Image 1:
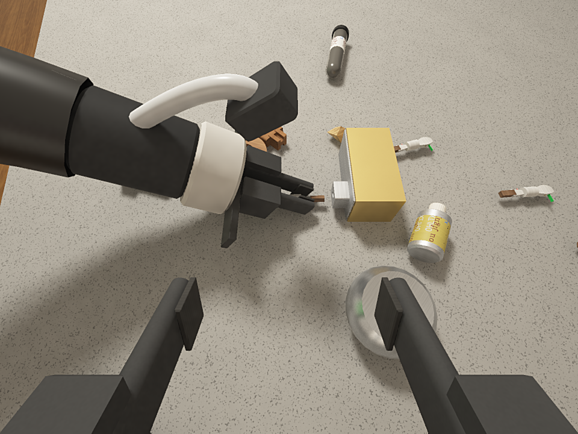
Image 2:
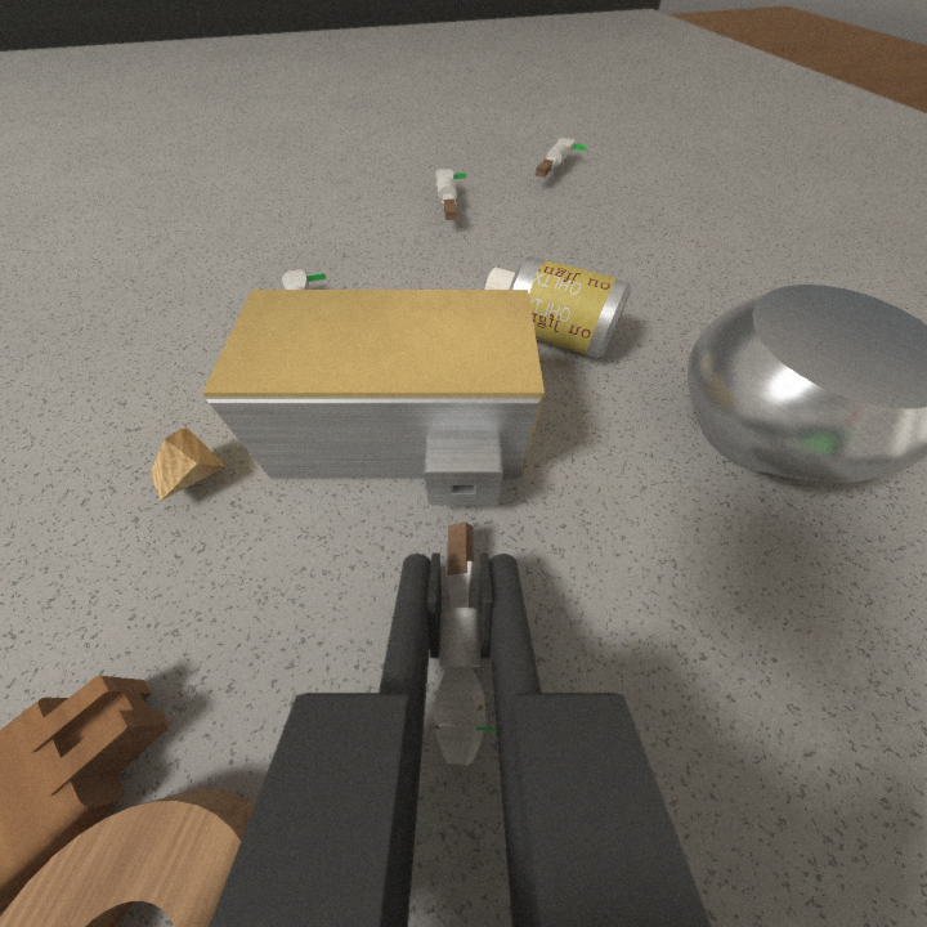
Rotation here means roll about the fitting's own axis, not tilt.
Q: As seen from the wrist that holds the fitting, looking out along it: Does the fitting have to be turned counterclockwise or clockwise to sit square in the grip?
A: Clockwise

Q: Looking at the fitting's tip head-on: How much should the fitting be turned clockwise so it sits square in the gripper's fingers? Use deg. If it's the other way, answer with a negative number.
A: -29

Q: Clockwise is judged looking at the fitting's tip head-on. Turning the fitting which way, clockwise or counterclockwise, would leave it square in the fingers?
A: Counterclockwise
